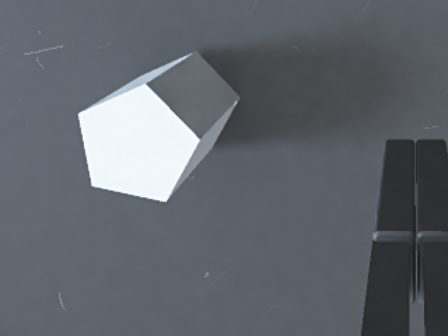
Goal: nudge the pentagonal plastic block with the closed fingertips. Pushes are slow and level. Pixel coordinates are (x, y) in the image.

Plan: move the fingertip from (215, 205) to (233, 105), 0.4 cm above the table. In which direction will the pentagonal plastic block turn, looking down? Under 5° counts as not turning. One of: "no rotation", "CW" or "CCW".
CCW
